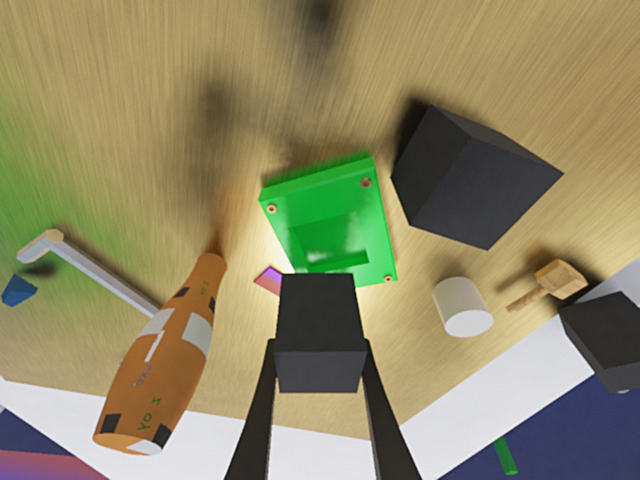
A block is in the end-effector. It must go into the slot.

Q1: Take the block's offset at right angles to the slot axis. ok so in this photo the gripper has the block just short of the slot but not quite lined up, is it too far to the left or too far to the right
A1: too far to the left

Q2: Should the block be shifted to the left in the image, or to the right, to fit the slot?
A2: It should be shifted to the right.

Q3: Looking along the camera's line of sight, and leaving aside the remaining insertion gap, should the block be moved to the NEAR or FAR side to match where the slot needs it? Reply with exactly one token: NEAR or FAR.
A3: NEAR

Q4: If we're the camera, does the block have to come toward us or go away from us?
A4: toward us

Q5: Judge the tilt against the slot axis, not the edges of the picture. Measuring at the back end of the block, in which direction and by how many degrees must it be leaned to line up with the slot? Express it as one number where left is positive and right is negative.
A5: +3°

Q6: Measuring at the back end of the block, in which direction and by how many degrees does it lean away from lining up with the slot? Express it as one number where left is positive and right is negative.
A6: -3°

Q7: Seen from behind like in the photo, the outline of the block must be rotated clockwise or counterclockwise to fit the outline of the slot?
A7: counterclockwise

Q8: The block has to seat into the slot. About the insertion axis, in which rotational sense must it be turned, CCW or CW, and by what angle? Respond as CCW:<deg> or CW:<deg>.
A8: CCW:19

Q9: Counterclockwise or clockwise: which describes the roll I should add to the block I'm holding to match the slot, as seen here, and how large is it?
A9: Counterclockwise, 19°.
